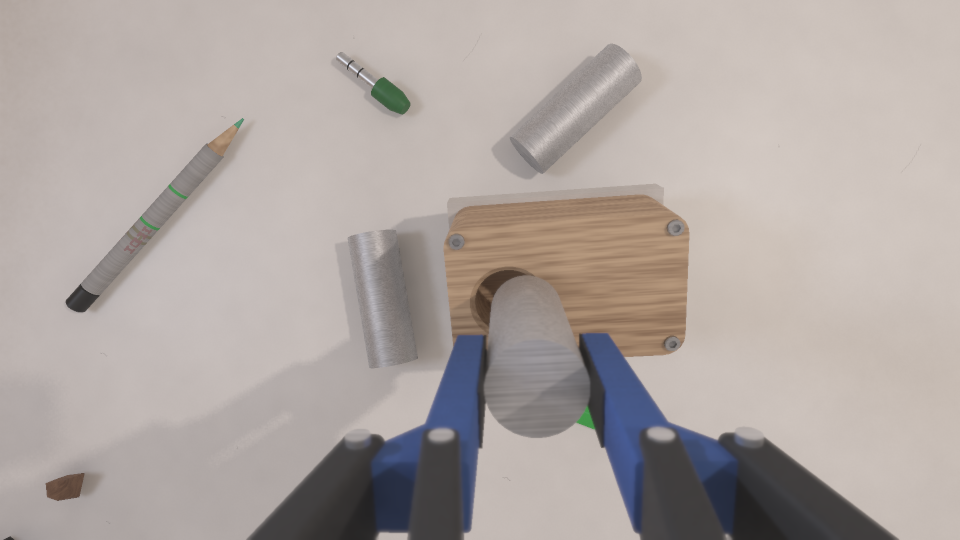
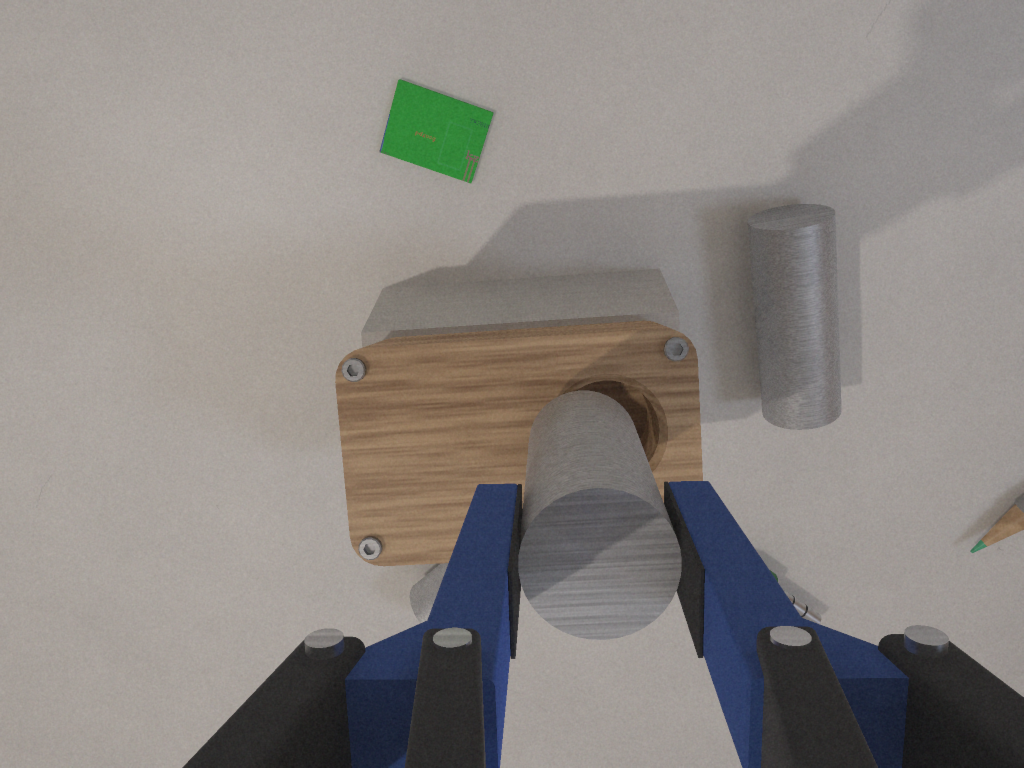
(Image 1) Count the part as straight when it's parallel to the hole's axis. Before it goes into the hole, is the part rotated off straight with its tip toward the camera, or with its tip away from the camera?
It's rotated with its tip away from the camera.

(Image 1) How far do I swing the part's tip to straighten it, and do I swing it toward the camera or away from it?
5.3°, toward the camera

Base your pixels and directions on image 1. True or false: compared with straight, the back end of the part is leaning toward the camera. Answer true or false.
true

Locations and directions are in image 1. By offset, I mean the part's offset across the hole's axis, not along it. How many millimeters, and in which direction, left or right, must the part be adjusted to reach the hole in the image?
7 mm, left

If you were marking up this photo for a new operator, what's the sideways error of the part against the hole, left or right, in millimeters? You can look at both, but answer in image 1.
Right, 7 mm
